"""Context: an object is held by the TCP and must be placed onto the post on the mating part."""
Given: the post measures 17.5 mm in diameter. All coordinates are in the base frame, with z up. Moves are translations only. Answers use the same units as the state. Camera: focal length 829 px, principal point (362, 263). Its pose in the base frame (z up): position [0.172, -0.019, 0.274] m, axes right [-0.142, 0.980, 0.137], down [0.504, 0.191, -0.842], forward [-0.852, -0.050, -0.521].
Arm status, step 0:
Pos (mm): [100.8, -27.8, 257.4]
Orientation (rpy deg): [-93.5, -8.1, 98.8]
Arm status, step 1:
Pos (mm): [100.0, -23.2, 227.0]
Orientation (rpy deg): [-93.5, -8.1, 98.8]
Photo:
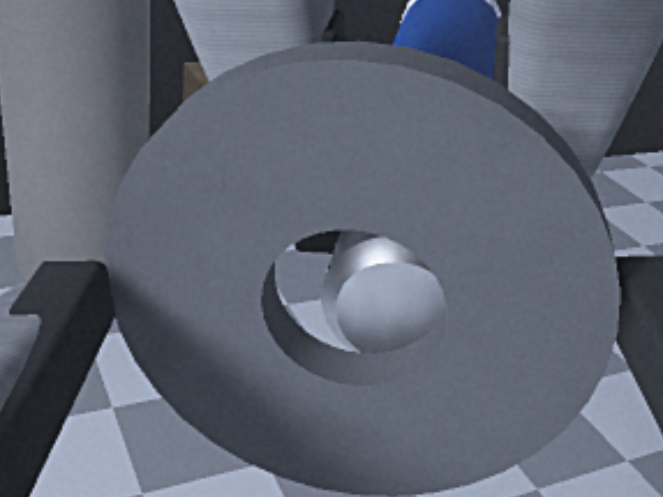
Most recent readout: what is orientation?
[-93.5, -8.1, 98.8]
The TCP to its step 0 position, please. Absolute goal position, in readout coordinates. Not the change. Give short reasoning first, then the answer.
Now at [100.0, -23.2, 227.0]
Move by [0.8, -4.6, 30.4]
x: 100.0 + 0.8 = 100.8
y: -23.2 - 4.6 = -27.8
z: 227.0 + 30.4 = 257.4
=> [100.8, -27.8, 257.4]
